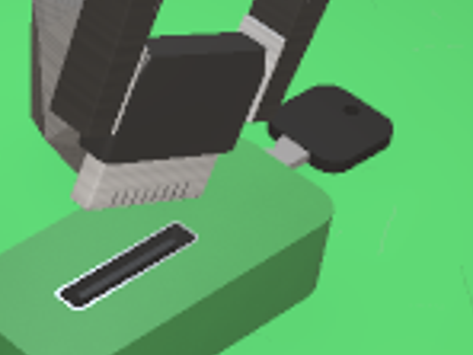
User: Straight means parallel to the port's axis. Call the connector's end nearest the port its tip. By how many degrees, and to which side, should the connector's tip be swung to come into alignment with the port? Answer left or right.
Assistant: 12.4 degrees, right
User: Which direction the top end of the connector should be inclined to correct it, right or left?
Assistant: It should be inclined to the left.
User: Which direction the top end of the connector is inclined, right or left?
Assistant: It is inclined to the right.
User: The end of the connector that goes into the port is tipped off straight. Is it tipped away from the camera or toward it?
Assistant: toward
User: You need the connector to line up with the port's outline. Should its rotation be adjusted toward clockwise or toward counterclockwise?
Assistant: It should be adjusted toward counterclockwise.
